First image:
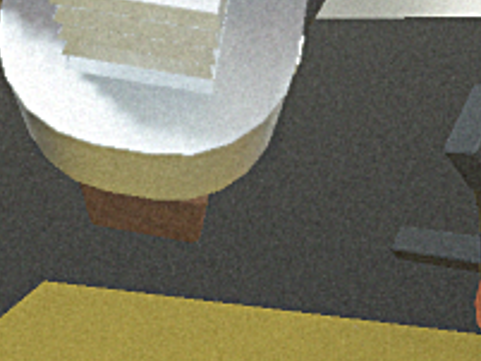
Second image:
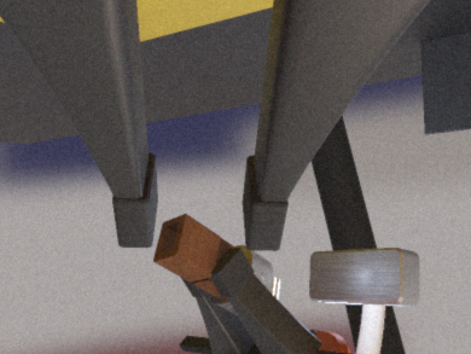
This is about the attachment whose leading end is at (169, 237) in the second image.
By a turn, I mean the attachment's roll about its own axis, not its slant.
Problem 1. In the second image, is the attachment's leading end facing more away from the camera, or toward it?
Toward
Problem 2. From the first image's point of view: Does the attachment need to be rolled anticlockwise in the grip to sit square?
Yes
